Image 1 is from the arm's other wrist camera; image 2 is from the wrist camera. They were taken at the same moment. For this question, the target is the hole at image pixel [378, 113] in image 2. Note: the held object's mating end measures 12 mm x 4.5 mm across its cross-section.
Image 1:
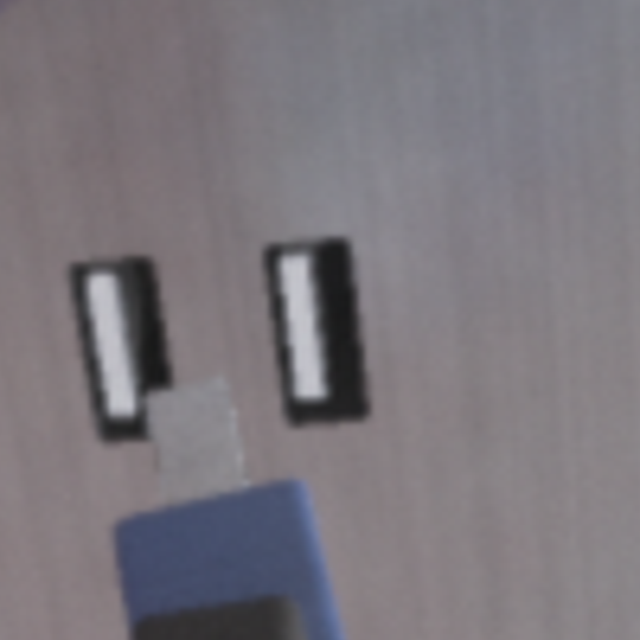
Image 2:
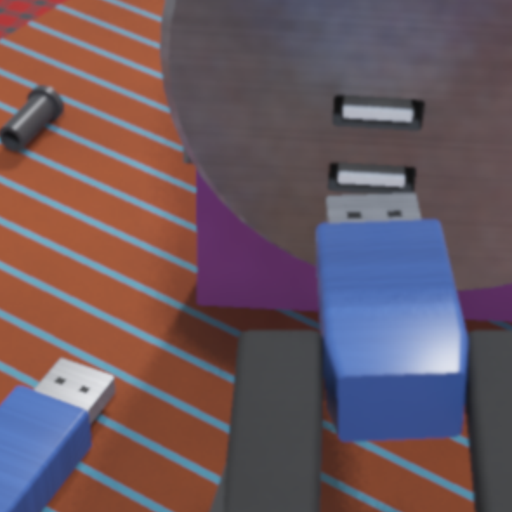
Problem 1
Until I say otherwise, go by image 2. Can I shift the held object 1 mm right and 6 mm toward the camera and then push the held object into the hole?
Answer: No. Swing the held object's rear end 4 degrees left and 8 degrees away from the camera, pivoting on its tip. Twist it 4 degrees clockwise, as seen from its rear end. Then make that move, and slide it straight in.
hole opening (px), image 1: (317, 334)
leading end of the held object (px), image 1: (204, 469)
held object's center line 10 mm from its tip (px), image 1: (227, 581)
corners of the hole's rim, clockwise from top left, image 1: (260, 244), (351, 235), (371, 421), (284, 428)
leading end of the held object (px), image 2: (371, 208)
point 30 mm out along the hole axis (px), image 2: (380, 248)
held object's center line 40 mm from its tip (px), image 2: (397, 385)
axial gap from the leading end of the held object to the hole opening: 14 mm
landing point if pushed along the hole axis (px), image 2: (370, 149)
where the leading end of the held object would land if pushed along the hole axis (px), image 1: (211, 335)
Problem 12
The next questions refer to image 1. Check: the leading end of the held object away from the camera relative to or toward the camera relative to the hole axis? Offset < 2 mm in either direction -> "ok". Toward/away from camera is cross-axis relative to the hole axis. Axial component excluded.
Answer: ok
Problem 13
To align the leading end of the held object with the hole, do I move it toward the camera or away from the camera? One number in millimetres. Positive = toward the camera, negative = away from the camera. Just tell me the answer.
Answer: 0
